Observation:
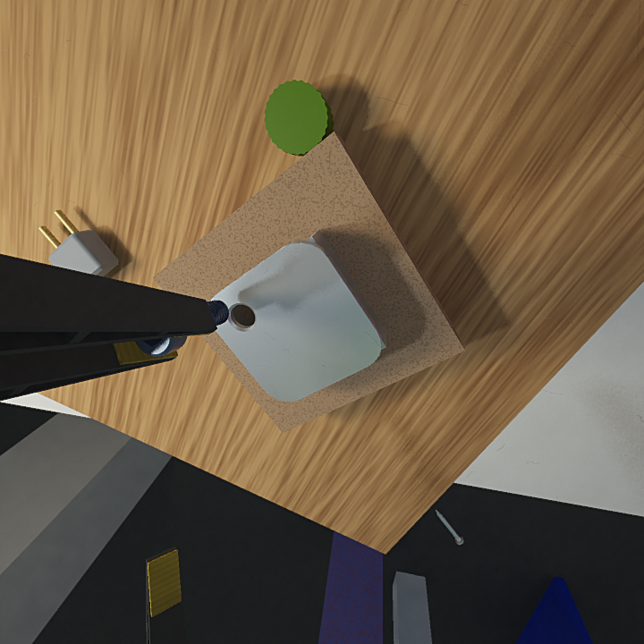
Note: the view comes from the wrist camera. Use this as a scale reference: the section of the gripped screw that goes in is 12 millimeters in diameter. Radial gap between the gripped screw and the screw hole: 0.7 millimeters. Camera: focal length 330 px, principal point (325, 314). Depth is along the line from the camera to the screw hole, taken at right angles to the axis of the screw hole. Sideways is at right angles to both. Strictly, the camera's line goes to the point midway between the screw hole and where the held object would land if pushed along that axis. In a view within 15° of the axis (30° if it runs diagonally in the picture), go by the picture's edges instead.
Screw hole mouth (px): (242, 317)
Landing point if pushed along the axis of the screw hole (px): (229, 302)
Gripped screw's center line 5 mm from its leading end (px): (212, 313)
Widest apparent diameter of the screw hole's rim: 26 px
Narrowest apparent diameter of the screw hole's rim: 22 px
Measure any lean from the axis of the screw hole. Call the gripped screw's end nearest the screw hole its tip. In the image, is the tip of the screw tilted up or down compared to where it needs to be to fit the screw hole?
down
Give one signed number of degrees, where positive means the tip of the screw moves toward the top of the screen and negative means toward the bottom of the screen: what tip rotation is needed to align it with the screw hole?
13
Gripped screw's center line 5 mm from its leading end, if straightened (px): (213, 316)
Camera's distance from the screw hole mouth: 17.4 cm
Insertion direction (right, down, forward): [0.16, -0.39, 0.91]
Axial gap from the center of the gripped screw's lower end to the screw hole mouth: 12.3 mm
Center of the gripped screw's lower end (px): (218, 311)
